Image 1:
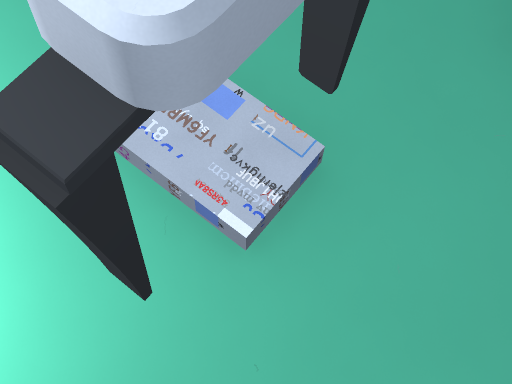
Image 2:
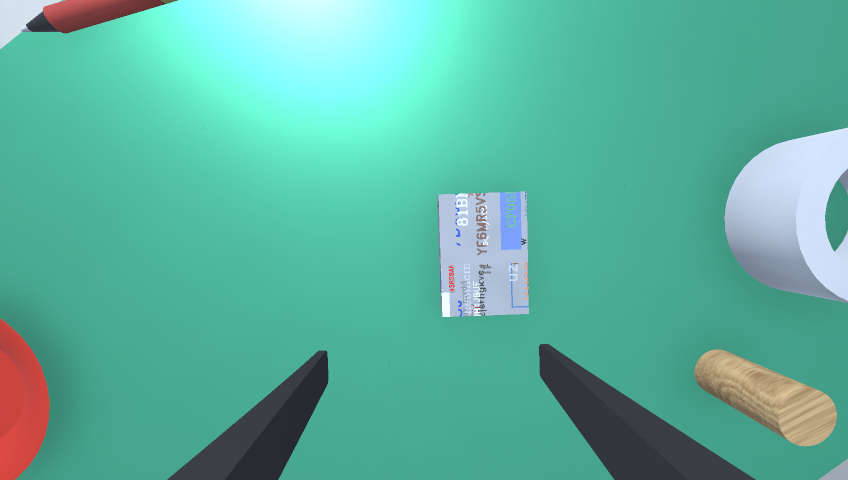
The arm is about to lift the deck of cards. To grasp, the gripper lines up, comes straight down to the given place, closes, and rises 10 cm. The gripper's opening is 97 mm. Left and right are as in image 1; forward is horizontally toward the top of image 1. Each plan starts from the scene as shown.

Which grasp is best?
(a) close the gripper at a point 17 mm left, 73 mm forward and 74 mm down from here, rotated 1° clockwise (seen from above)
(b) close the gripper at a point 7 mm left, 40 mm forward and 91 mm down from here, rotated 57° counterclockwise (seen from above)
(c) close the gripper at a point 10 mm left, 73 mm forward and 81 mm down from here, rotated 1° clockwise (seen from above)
(c)

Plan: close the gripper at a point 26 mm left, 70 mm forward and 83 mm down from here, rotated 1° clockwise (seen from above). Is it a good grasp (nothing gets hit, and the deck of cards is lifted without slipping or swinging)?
Yes.

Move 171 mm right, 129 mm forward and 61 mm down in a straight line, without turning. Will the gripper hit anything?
Yes.

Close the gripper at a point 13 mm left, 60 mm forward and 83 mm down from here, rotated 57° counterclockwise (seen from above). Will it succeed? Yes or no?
No

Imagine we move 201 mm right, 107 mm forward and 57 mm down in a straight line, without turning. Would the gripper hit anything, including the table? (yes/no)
yes

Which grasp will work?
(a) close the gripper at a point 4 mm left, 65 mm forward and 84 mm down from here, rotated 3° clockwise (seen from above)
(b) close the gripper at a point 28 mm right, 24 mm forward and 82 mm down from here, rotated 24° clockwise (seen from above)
(a)

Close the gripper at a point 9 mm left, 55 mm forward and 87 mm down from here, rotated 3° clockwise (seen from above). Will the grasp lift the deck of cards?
Yes.

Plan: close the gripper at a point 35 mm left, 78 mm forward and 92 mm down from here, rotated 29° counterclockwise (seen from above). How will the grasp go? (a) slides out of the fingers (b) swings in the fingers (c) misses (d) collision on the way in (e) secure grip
a

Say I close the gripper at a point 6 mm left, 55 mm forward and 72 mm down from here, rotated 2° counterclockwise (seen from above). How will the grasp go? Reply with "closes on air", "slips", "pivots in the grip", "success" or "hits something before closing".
closes on air

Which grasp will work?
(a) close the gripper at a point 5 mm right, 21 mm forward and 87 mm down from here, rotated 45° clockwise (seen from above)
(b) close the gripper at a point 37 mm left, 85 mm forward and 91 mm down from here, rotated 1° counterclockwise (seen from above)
(b)

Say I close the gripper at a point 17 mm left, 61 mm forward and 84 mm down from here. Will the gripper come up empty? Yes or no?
No
